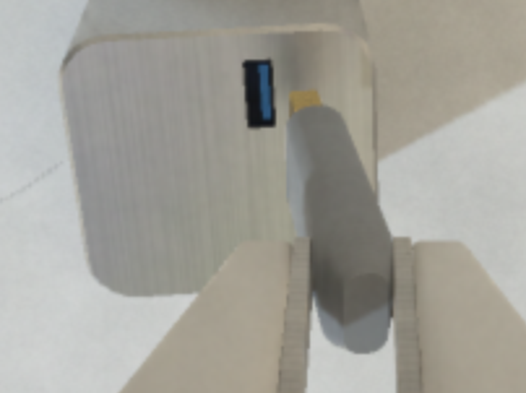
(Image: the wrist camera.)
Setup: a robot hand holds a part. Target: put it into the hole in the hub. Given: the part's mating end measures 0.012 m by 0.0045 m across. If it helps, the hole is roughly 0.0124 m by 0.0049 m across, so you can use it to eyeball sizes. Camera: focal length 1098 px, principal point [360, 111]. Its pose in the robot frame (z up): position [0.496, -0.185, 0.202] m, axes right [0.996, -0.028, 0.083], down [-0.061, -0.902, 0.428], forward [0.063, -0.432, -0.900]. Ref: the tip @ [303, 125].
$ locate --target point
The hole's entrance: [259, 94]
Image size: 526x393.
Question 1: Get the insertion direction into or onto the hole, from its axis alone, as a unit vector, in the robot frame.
[0.00, 0.00, -1.00]
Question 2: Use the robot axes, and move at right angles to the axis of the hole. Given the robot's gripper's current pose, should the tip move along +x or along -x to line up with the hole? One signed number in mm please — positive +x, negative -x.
-6.8
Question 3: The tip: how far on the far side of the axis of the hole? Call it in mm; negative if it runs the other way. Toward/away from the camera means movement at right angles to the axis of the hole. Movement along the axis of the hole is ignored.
0.6
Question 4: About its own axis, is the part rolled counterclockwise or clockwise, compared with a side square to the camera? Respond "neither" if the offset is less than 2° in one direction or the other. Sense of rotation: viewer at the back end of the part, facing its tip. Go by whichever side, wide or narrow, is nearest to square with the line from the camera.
Clockwise
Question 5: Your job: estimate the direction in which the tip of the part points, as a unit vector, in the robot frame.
[-0.11, 0.00, -0.99]
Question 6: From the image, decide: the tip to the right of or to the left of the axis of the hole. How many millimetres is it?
6.8 mm right
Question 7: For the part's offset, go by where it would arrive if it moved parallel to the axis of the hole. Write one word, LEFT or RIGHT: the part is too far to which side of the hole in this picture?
RIGHT
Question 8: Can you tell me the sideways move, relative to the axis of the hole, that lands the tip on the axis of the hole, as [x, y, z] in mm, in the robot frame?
[-6.8, 0.7, 0.0]
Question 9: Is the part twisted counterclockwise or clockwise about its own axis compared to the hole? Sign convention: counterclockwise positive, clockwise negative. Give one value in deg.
-1.3
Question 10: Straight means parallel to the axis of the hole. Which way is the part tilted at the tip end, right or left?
Left
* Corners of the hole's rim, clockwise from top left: [242, 60], [272, 58], [276, 127], [247, 128]
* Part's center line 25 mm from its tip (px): [330, 205]
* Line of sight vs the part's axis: 27.2°
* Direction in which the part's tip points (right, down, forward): [-0.19, -0.42, 0.89]
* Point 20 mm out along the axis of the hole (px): [259, 150]
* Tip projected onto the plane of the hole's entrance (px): [301, 95]
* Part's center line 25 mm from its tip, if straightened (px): [310, 206]
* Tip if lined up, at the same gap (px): [259, 123]
